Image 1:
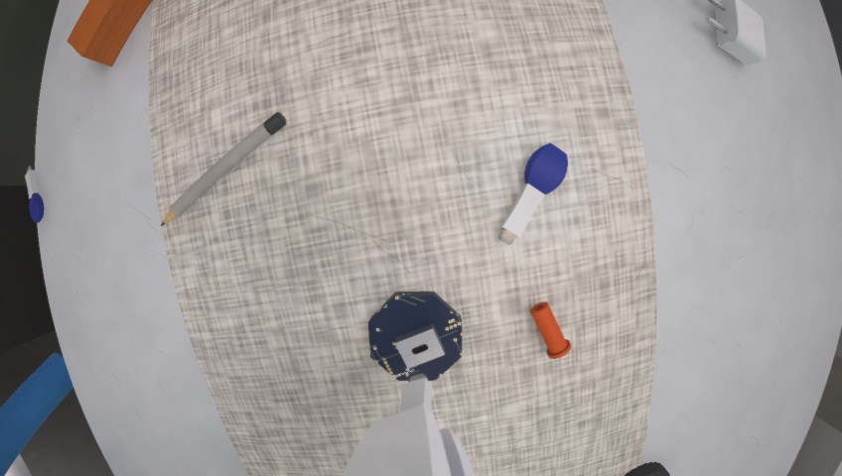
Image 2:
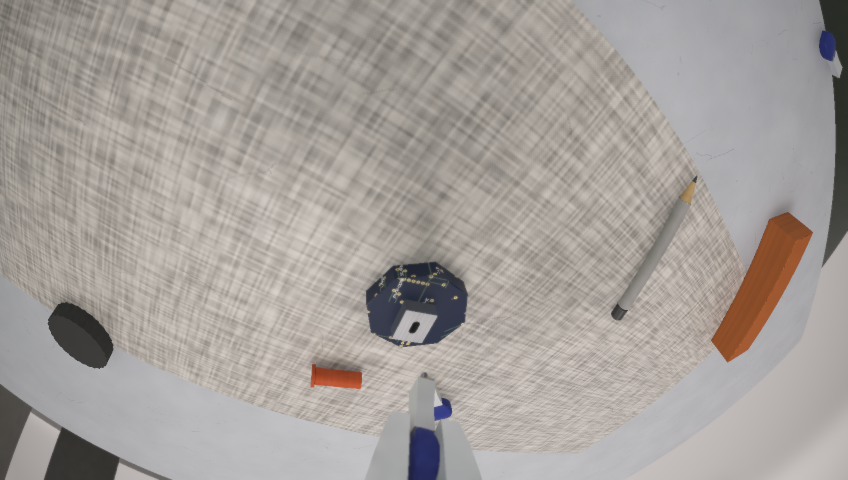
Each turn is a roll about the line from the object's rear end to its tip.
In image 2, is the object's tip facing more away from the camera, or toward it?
away
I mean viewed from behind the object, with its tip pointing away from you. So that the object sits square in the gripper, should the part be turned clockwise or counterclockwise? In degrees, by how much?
counterclockwise, 9 degrees
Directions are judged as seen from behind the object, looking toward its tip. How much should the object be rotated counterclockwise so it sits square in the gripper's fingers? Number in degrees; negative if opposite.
9
